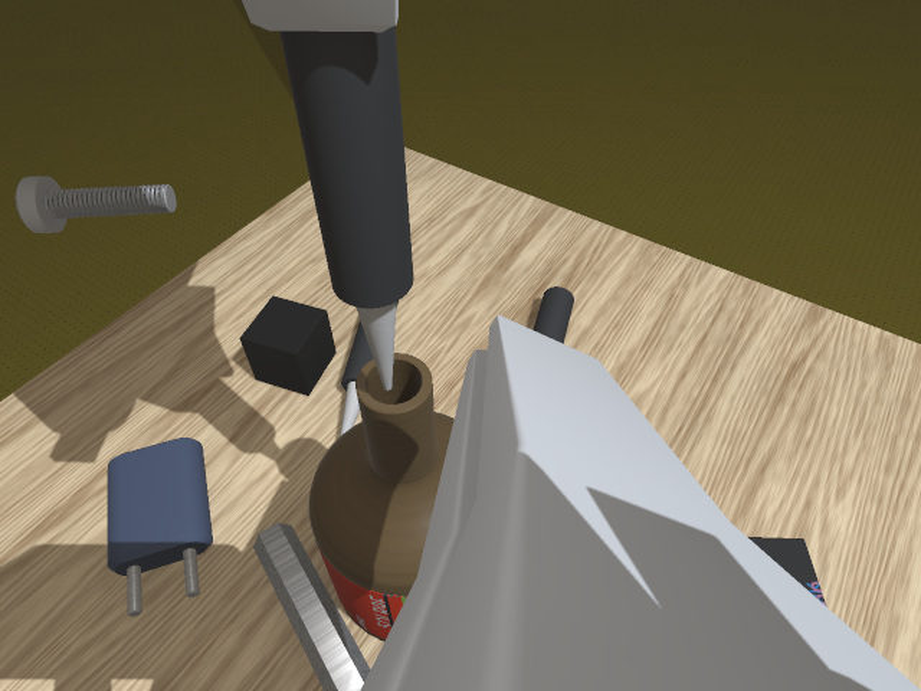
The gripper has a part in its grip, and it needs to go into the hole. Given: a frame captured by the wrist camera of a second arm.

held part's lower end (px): (387, 387)
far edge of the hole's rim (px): (391, 359)
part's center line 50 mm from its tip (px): (362, 207)
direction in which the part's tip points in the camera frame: [0.00, 0.65, 0.76]
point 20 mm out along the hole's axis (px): (386, 325)
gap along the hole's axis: 6.4 mm
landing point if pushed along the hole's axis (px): (390, 403)
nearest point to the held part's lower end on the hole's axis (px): (391, 364)
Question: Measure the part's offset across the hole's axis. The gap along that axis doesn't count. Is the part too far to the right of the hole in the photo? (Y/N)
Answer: N
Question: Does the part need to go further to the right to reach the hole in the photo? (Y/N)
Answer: Y
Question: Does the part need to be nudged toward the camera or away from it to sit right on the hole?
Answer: Away from it
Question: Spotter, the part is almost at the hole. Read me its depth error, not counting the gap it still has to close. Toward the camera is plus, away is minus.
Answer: +6.5 mm
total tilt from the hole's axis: 0°
